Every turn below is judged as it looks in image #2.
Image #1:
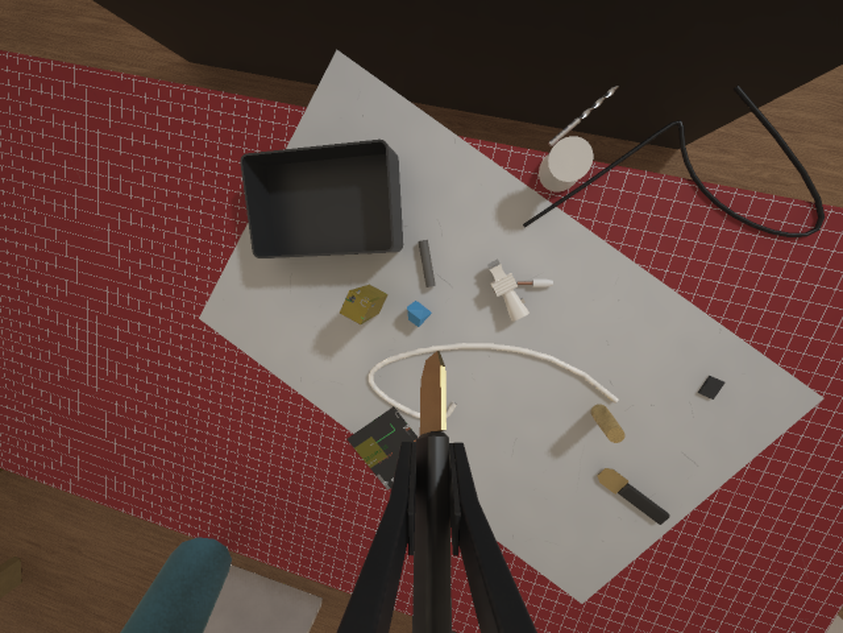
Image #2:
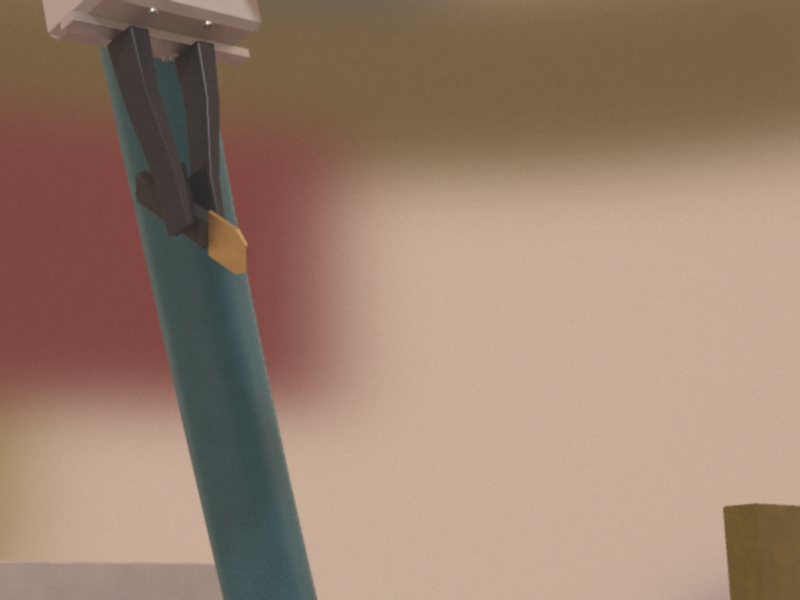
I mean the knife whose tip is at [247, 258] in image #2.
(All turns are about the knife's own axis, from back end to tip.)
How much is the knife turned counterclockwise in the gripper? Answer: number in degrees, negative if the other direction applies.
+19
